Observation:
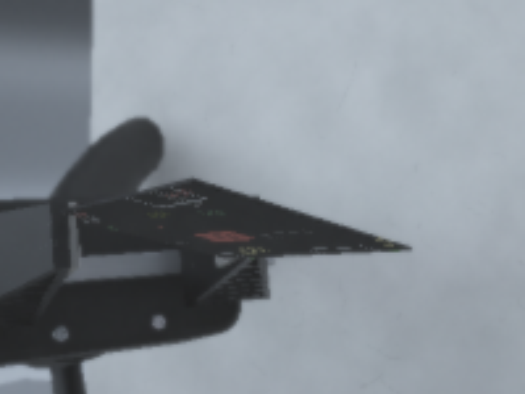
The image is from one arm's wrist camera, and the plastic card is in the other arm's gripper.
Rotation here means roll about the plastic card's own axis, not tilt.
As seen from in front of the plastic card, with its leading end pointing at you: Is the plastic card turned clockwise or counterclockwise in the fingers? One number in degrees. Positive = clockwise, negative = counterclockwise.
17
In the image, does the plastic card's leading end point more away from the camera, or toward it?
toward
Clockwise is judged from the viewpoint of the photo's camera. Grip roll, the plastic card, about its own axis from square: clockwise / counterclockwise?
clockwise
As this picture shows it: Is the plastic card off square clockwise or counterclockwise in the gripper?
clockwise
